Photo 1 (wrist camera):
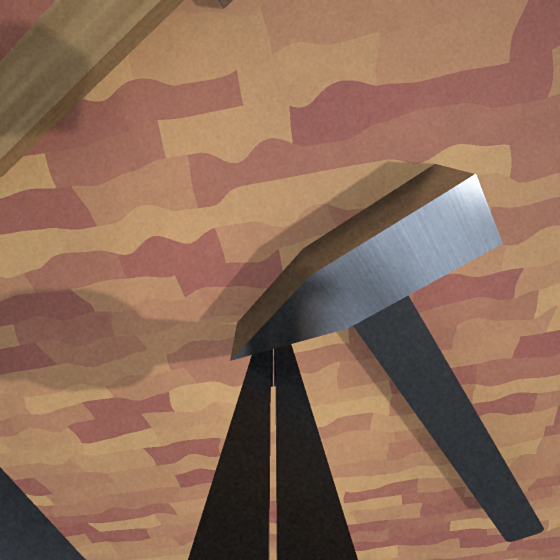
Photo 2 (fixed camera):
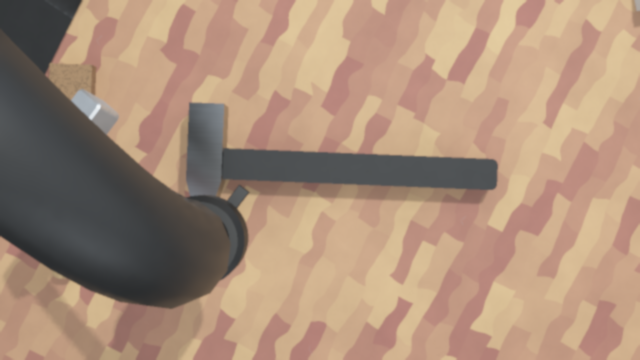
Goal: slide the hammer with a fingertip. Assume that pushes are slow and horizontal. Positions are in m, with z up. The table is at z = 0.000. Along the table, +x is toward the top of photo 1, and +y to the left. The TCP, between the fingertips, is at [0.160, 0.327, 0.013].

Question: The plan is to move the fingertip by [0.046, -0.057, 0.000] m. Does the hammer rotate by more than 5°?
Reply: No.

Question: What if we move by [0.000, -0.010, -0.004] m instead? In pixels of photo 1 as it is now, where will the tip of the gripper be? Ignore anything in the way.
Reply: [293, 348]

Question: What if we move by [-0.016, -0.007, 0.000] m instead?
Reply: [287, 377]

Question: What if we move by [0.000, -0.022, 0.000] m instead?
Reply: [316, 352]

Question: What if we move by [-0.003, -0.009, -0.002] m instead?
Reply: [292, 355]
